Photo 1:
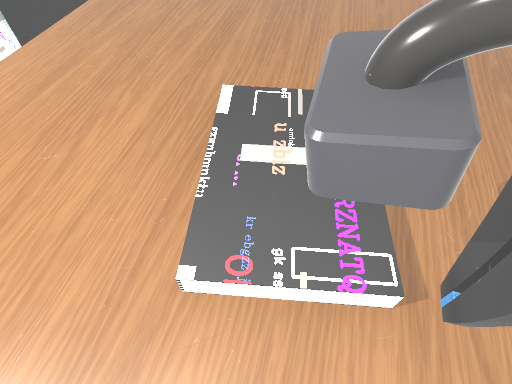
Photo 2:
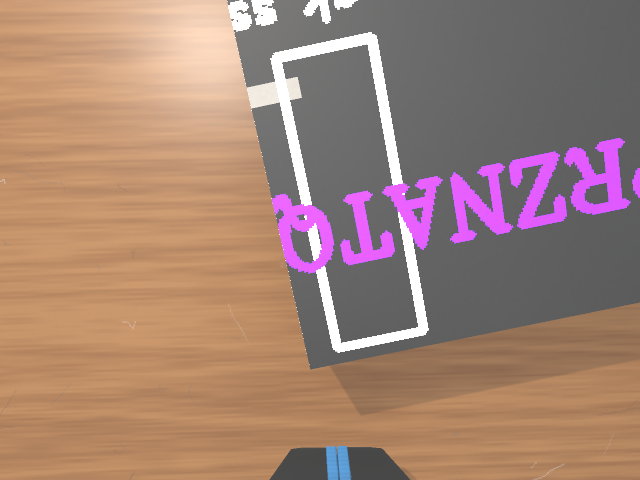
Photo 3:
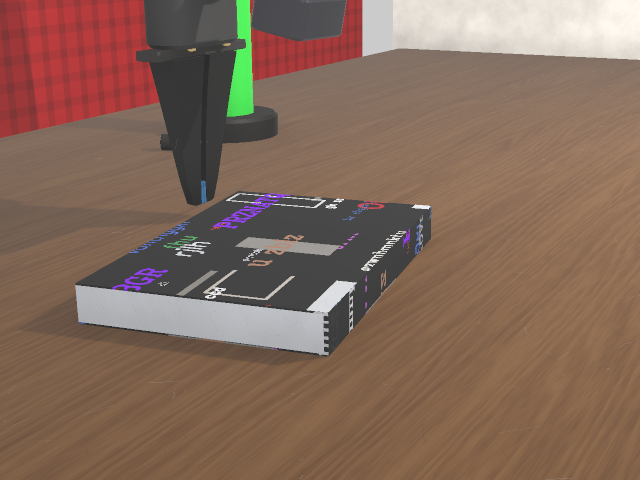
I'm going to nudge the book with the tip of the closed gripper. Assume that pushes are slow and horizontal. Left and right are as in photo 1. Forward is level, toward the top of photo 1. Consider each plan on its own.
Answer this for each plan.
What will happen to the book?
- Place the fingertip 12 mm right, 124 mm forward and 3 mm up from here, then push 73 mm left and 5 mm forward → It slides, and turns counterclockwise by about 15° (seen from above).
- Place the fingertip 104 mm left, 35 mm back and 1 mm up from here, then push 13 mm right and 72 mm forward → It slides along with almost no turn.
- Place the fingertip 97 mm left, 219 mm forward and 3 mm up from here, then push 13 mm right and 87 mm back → It slides along with almost no turn.
